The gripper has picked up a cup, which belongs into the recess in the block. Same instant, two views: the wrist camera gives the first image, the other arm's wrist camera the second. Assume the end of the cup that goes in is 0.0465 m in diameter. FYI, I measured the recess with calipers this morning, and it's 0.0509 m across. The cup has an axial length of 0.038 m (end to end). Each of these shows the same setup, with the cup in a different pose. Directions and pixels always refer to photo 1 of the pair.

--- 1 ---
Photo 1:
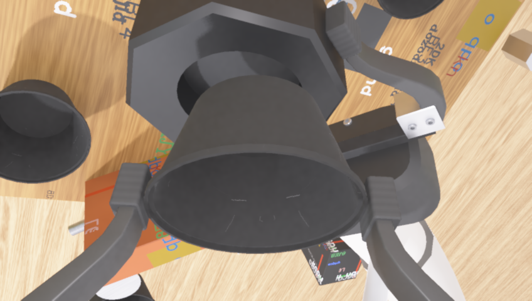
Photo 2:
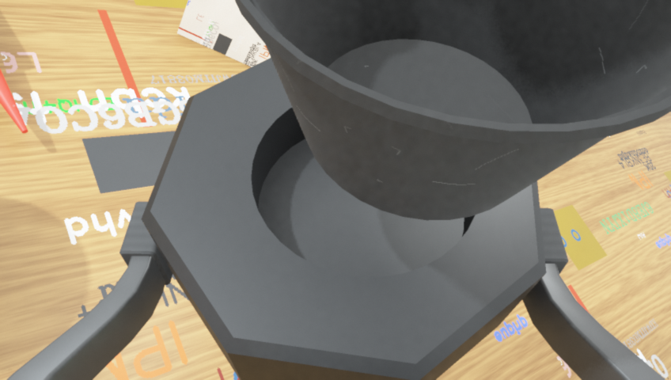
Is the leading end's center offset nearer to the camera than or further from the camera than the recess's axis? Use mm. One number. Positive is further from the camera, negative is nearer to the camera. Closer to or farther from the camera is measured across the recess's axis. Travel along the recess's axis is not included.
-7
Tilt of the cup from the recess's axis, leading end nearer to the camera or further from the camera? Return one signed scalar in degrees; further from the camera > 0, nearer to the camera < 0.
1
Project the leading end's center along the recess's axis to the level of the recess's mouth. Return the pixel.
(257, 87)
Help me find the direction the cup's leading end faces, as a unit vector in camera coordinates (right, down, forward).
[0.00, -0.82, 0.58]

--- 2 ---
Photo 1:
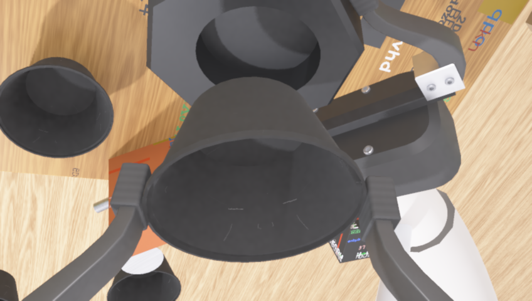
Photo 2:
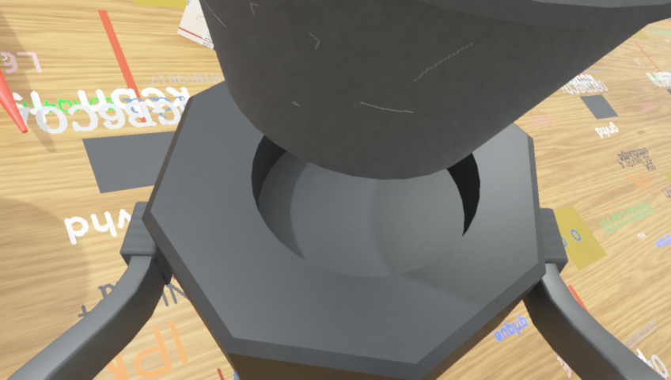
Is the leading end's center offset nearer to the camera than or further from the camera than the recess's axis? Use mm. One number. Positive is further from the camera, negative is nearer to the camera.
3
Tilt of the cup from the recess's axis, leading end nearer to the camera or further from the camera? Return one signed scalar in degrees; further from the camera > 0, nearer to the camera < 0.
9
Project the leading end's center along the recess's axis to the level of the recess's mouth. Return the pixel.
(253, 64)
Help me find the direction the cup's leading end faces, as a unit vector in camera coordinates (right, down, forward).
[-0.07, -0.75, 0.66]
